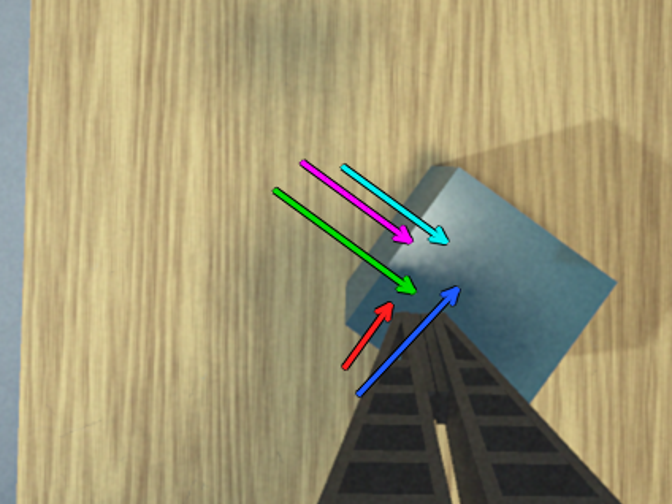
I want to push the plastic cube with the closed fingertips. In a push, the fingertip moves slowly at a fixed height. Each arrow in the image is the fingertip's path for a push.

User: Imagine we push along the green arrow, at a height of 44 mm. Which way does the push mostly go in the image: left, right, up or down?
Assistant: right

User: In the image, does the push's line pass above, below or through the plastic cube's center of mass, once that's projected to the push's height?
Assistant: Below it

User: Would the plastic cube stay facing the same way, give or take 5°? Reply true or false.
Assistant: false
